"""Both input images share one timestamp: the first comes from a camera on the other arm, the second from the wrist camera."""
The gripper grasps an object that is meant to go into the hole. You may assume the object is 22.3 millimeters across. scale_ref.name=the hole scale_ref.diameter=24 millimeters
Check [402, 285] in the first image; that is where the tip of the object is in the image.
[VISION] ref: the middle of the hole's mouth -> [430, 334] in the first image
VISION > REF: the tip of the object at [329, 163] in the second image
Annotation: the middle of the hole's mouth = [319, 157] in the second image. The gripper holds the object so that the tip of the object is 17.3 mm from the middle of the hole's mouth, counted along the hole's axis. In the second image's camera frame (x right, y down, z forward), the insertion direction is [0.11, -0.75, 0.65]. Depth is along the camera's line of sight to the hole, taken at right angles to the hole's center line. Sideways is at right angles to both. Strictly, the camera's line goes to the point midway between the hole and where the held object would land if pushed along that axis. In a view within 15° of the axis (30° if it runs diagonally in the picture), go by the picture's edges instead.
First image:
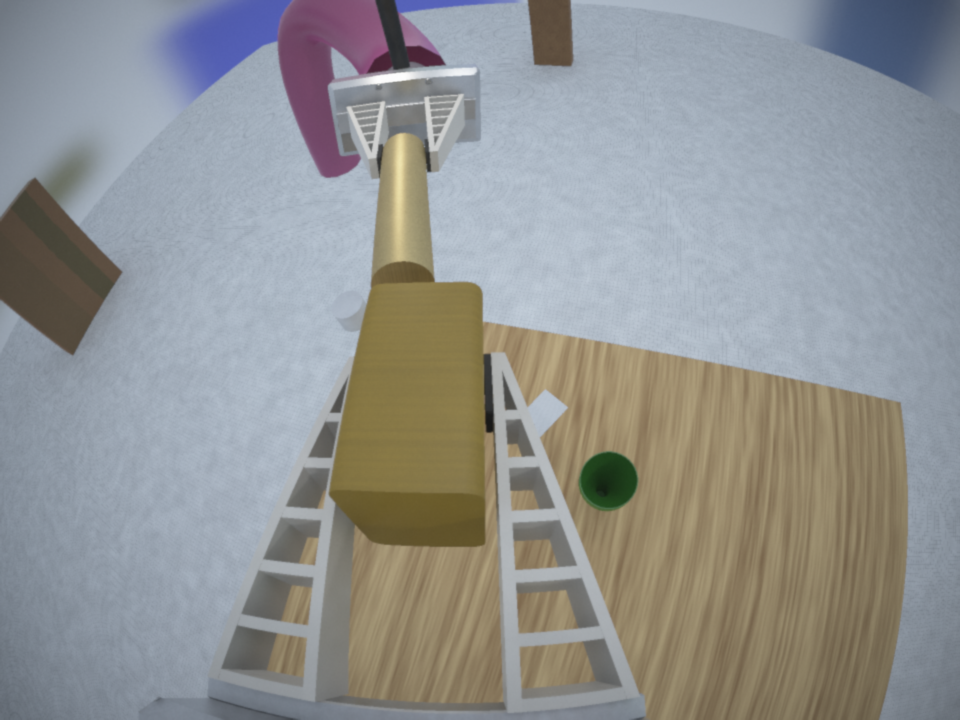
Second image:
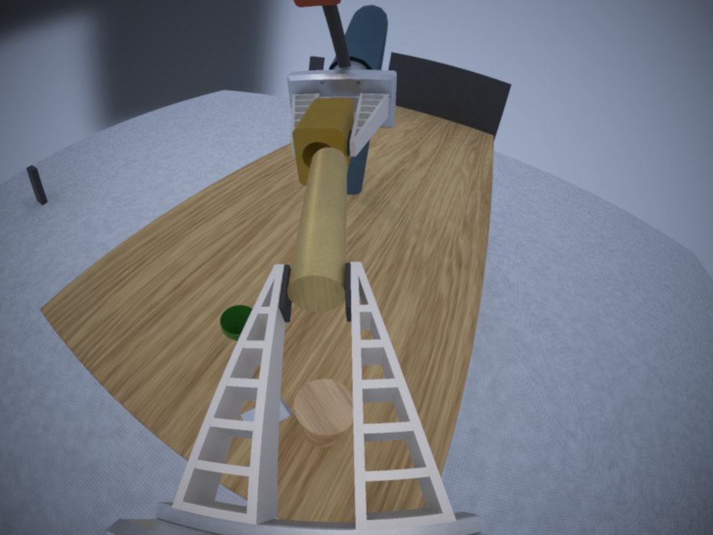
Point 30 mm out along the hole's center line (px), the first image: [436, 273]
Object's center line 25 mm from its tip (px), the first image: [402, 241]
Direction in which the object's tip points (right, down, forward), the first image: [0.13, 0.80, -0.58]
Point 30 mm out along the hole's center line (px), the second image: [309, 181]
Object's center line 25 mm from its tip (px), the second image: [326, 184]
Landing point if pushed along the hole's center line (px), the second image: [333, 150]
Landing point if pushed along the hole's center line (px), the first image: [396, 322]
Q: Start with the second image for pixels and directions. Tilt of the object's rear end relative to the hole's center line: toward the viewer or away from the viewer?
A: Toward
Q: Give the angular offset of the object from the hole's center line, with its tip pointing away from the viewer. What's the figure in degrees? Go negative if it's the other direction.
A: +5
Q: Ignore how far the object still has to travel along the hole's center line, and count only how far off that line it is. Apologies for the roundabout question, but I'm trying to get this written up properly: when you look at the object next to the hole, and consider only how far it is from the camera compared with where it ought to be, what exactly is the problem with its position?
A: It's too close to the camera
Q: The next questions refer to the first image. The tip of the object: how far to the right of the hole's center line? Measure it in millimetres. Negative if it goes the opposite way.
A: -11.3
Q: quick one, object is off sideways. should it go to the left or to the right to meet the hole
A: to the right
